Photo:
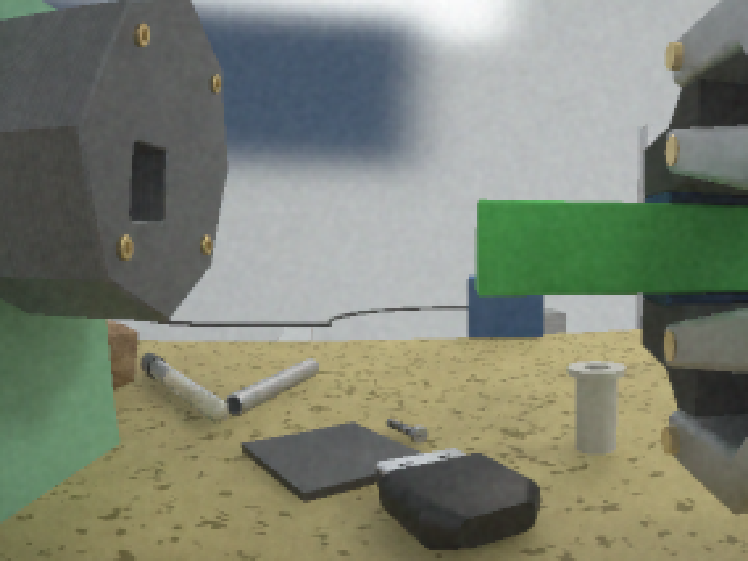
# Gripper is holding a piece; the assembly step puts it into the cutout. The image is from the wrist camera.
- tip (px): (477, 247)
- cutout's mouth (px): (149, 183)
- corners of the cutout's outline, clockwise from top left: (134, 140), (168, 150), (164, 222), (130, 220)
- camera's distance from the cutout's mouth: 13.2 cm
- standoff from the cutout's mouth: 67.8 mm
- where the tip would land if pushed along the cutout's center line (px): (111, 244)

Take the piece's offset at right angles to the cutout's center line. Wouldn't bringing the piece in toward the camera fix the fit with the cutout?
No

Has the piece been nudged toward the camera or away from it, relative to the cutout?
Toward it

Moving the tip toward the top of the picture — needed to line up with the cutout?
yes

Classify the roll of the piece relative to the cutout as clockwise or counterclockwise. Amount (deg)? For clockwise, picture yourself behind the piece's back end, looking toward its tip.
1° clockwise

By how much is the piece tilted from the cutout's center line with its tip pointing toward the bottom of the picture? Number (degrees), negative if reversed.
0

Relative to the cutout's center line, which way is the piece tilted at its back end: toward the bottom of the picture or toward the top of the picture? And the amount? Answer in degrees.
0°
